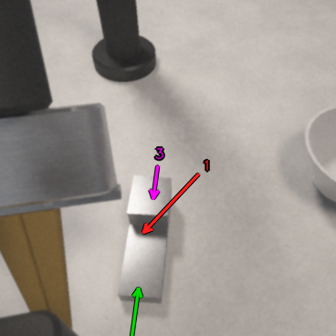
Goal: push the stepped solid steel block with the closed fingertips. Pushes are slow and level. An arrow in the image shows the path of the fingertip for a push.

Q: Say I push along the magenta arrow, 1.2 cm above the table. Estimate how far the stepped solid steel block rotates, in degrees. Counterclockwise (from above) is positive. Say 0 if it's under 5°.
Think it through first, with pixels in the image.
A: The push goes from (157, 166) to (153, 198).
In the image, it goes mostly down.
The center of mass is at (148, 228).
The push's line passes through the center of mass.
Pushing down, through the center of mass, slides it with almost no turn.
Answer: 0
